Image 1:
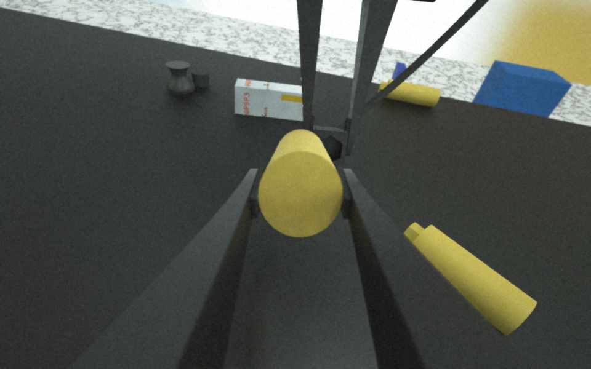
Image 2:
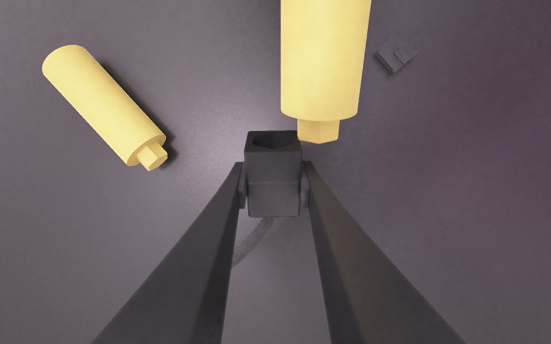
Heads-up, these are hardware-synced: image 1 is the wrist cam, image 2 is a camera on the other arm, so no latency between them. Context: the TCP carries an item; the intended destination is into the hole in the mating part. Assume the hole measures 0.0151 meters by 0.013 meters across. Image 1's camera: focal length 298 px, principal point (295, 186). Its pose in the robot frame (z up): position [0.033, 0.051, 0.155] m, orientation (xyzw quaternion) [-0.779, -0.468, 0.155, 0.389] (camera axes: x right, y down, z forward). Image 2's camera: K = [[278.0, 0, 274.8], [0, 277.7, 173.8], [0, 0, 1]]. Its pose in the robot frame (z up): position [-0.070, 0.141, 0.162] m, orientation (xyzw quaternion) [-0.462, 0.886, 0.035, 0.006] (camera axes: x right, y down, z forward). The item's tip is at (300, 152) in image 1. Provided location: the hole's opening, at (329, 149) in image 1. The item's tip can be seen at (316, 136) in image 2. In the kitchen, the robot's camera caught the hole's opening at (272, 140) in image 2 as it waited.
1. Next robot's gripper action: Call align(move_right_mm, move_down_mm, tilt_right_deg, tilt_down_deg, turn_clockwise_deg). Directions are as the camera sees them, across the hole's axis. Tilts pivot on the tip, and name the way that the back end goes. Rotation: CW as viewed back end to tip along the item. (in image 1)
align(14.8, -1.5, 0, 0, -3)
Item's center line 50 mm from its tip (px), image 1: (300, 175)
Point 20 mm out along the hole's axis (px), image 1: (333, 156)
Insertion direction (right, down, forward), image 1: [0.02, -0.28, 0.96]
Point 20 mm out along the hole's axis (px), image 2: (271, 75)
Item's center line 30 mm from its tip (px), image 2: (322, 35)
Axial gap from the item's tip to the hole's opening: 0 mm
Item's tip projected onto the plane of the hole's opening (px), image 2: (316, 136)
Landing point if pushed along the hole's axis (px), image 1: (300, 152)
